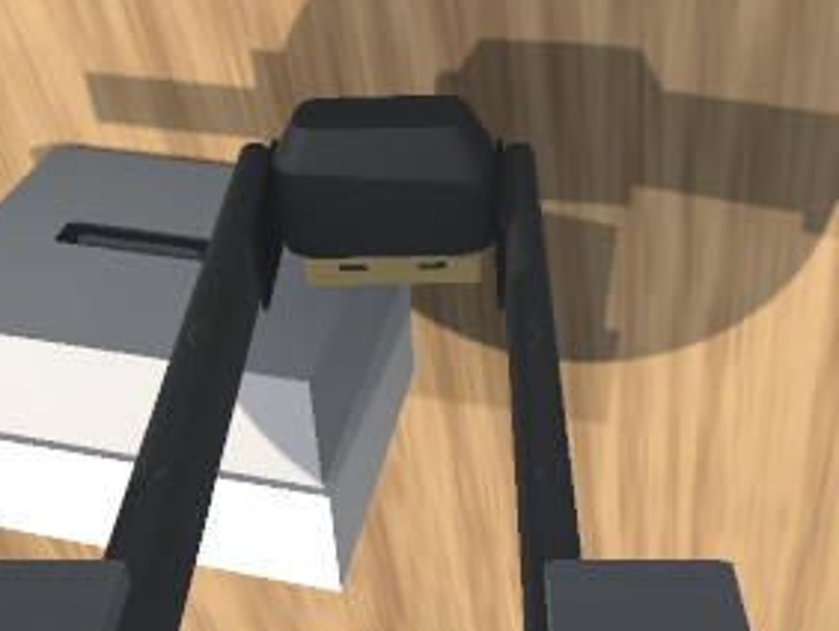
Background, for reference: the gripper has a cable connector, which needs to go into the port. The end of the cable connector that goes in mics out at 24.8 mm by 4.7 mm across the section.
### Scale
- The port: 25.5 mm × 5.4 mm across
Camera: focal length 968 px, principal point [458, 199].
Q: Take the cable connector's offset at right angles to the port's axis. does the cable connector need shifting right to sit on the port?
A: no
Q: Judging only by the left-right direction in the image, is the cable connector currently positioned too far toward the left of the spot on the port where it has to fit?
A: No
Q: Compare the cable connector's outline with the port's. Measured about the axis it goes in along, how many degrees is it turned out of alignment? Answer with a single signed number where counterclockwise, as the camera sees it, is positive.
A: +12 degrees
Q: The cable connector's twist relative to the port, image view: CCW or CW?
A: CCW
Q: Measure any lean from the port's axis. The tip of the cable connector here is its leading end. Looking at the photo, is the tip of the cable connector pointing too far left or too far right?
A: It's pointing too far right.
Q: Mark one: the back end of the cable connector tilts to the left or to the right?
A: left
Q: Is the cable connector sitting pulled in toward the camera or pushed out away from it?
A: Pulled in toward the camera, 20.2 mm.
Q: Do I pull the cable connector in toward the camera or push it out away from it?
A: Push it out away from the camera, 20.2 mm.
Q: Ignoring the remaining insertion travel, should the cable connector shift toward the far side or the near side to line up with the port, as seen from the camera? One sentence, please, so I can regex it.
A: It should shift toward the far side.
